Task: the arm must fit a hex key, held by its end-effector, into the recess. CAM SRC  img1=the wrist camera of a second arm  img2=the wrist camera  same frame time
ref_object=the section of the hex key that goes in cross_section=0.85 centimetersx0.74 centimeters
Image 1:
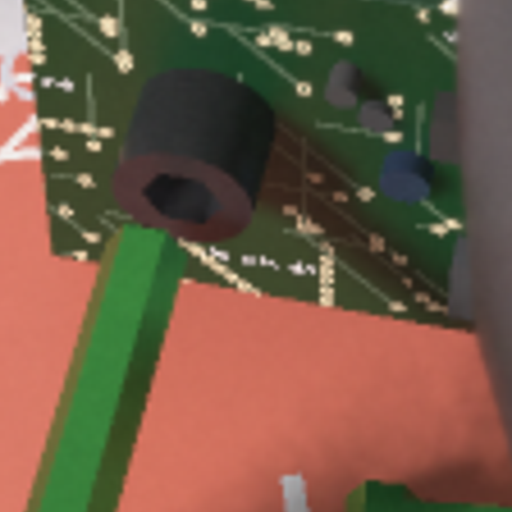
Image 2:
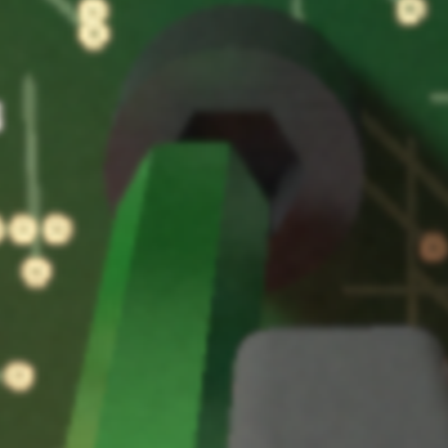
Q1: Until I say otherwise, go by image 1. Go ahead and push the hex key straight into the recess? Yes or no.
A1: No. Shift the hex key 2 mm right. Then slide it straight in.

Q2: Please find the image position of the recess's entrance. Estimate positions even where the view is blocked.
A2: x=181, y=199

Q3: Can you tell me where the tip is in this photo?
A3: x=148, y=244

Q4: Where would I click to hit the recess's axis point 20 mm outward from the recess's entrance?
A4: x=131, y=365

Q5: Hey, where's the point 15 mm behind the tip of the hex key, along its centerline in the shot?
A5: x=111, y=373

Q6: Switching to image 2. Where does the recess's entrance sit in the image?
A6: x=233, y=174

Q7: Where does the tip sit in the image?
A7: x=194, y=204

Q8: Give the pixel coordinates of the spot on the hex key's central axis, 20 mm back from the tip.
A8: x=176, y=323

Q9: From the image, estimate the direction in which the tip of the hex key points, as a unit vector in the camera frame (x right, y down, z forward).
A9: [0.01, -0.35, 0.94]

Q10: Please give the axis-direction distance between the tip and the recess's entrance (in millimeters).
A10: 6

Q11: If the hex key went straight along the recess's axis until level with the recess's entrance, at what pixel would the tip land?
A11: x=199, y=174

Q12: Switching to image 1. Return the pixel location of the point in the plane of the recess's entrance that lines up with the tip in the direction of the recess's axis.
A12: x=163, y=195
